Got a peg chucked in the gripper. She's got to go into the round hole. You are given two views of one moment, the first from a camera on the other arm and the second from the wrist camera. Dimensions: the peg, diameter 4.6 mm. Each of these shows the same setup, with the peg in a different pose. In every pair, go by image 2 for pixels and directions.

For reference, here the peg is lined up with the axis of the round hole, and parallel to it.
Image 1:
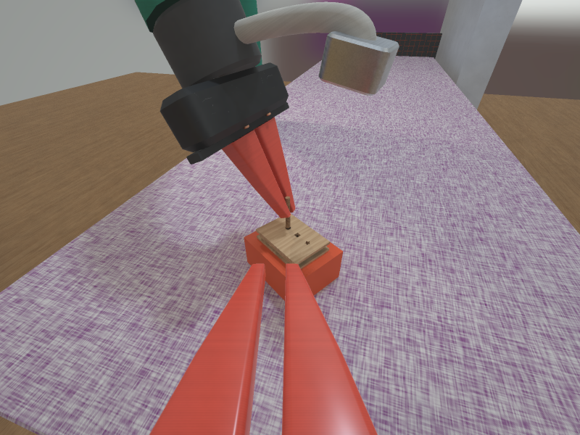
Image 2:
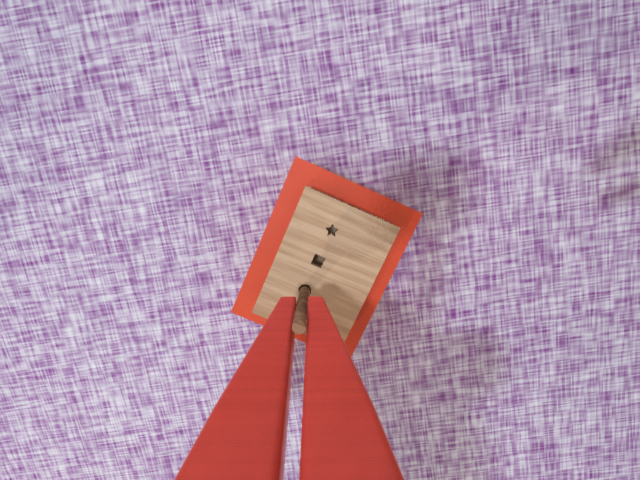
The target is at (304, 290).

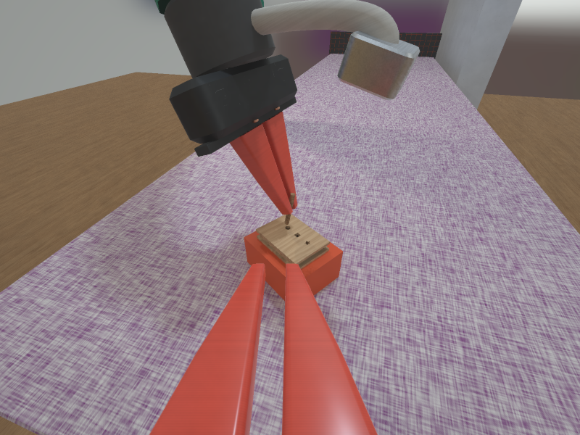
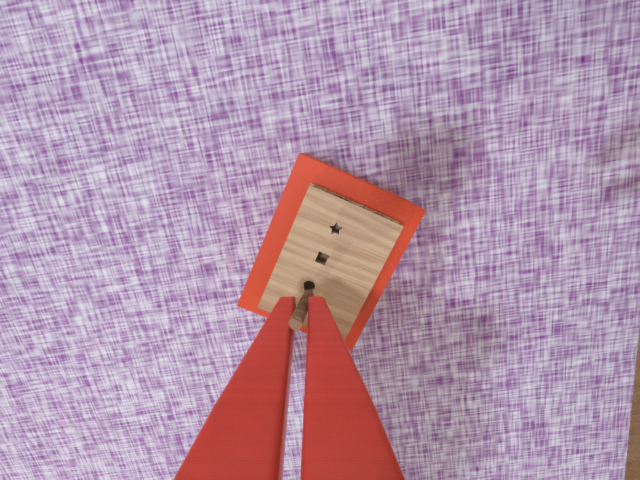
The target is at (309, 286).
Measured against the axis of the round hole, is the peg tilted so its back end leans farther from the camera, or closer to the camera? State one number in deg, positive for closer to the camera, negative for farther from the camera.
8.5
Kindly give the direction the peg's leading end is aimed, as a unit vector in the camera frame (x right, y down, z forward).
[0.09, -0.10, 0.99]

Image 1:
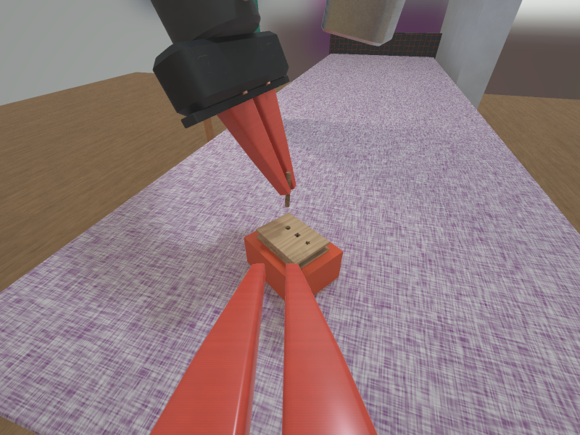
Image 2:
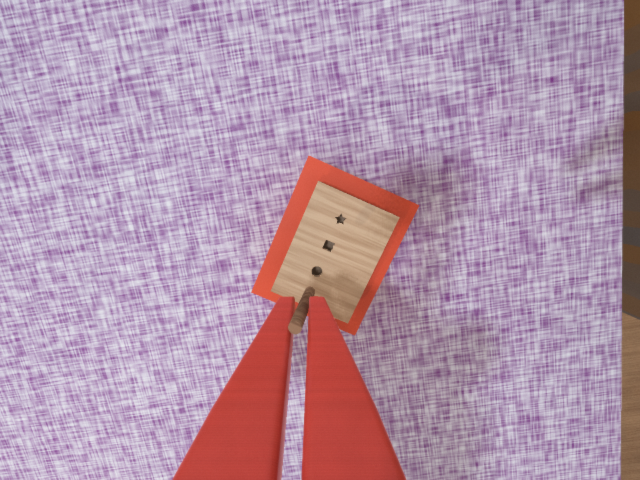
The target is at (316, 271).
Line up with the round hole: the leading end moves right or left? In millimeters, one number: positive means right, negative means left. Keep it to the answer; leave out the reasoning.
2.4
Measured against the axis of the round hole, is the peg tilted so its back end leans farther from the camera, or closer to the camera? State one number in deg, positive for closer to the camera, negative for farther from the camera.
-0.7
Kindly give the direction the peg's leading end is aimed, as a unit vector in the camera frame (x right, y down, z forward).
[0.11, -0.19, 0.98]

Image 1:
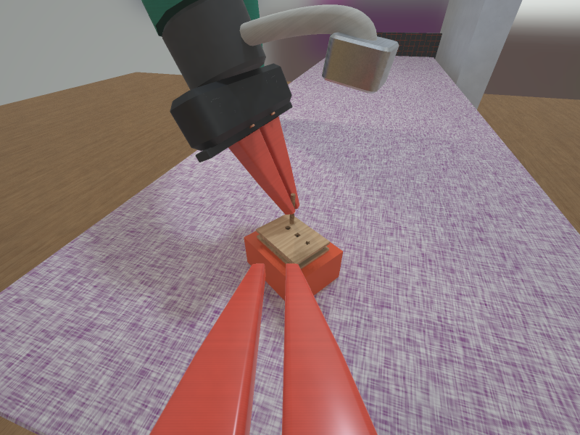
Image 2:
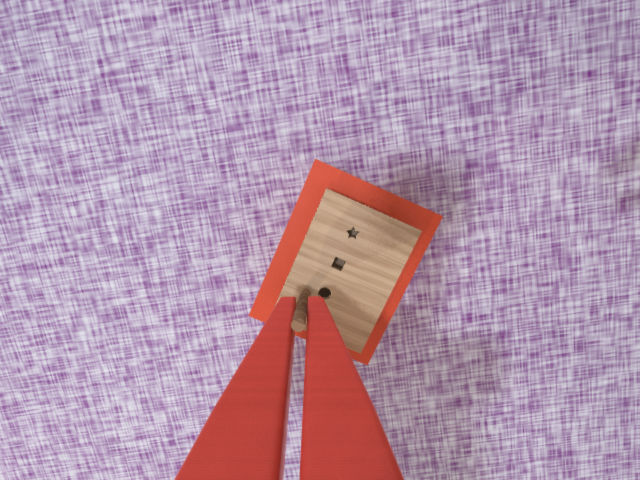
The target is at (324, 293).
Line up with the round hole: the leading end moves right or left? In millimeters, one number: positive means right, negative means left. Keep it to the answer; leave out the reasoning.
8.3
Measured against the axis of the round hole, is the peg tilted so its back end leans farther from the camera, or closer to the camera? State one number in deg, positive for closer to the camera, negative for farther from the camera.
1.8
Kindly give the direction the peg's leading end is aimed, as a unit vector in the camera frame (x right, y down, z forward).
[0.03, -0.14, 0.99]

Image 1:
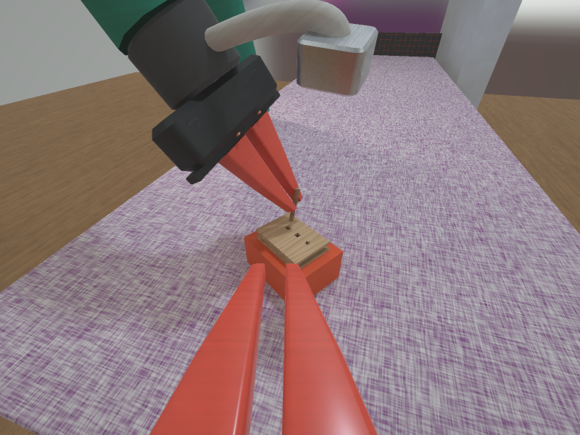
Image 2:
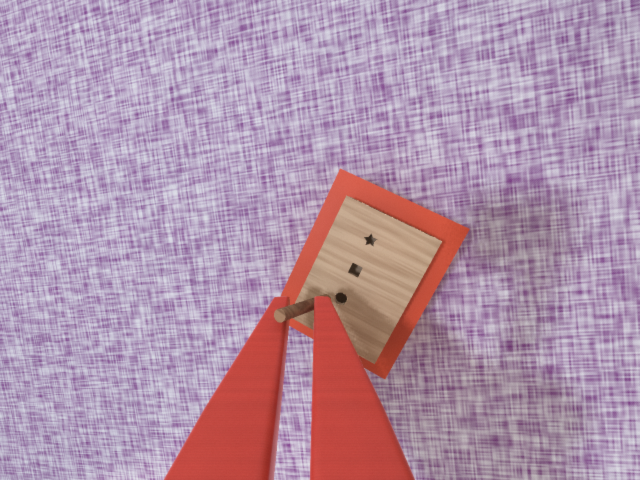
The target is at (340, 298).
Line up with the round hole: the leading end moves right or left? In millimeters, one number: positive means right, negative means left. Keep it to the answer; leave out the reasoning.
5.5
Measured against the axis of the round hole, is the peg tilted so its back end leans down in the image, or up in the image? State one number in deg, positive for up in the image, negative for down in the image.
5.3
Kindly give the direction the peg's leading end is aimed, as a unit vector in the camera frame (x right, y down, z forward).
[0.46, 0.01, 0.89]
